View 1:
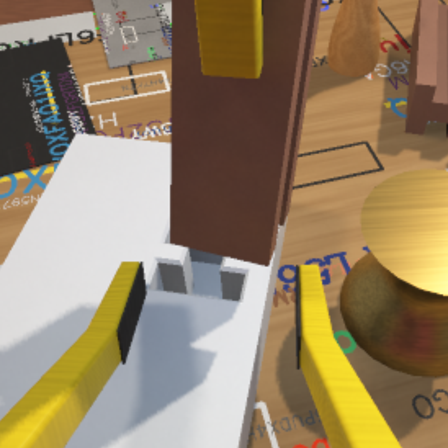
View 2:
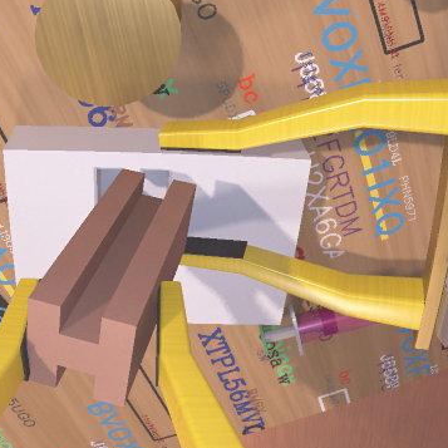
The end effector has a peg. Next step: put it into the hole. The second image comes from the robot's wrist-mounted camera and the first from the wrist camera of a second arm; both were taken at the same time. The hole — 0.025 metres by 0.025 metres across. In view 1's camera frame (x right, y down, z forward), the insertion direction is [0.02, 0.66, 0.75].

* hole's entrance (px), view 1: x=203, y=256
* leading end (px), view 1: x=232, y=225
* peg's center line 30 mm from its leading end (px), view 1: x=242, y=112
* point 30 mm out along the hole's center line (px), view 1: x=194, y=180
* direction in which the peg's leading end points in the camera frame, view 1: [-0.09, 0.80, 0.59]
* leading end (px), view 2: x=154, y=209
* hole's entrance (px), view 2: x=132, y=202
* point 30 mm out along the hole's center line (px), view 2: x=129, y=249
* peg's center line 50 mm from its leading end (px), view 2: x=108, y=297
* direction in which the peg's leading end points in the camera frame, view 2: [0.25, -0.45, 0.86]
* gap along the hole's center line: 23.4 mm
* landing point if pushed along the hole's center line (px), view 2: x=154, y=176
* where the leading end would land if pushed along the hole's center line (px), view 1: x=236, y=282
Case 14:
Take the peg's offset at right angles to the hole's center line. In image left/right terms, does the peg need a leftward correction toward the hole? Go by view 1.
Yes
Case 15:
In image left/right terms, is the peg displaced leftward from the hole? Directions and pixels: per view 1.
No
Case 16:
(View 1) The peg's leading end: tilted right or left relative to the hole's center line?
left
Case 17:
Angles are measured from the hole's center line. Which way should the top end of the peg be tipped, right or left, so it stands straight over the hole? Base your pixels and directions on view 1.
It should be tipped left.
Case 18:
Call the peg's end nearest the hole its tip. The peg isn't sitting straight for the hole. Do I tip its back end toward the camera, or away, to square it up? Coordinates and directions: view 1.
Toward
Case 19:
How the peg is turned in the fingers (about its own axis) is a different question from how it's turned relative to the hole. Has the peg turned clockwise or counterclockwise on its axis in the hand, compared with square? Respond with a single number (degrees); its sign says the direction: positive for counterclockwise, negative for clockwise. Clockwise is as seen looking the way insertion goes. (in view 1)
-7
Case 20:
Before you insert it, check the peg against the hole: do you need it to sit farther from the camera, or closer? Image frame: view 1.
Farther
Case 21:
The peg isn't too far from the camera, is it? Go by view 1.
No, it isn't.
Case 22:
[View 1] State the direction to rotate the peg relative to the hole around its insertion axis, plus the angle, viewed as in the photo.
counterclockwise, 5°
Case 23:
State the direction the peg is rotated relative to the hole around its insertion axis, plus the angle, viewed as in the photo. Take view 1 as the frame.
clockwise, 5°
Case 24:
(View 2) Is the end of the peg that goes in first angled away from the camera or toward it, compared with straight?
away
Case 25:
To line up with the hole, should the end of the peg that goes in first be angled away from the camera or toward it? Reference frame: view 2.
toward
